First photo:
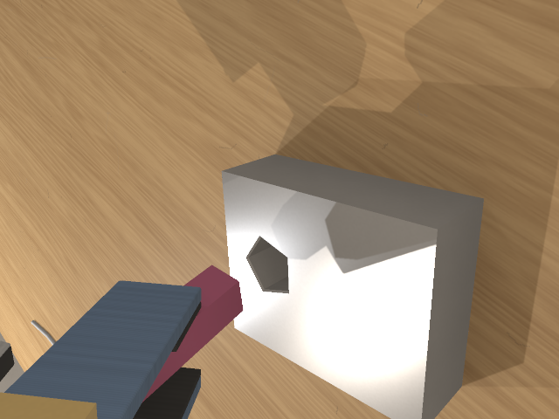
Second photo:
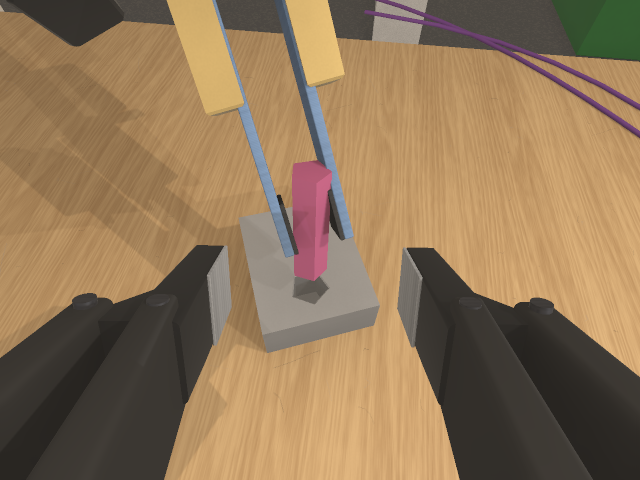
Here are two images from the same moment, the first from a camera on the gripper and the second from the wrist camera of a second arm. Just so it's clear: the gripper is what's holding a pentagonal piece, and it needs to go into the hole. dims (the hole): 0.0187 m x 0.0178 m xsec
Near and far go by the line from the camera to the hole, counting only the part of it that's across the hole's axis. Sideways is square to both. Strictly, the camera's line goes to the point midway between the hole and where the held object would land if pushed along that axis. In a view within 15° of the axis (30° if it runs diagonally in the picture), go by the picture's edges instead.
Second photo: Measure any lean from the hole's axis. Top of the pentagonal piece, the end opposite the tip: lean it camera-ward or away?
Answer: Camera-ward
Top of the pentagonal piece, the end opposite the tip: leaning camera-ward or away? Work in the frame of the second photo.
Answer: Away
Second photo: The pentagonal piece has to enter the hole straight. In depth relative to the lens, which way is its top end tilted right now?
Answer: Away from the lens
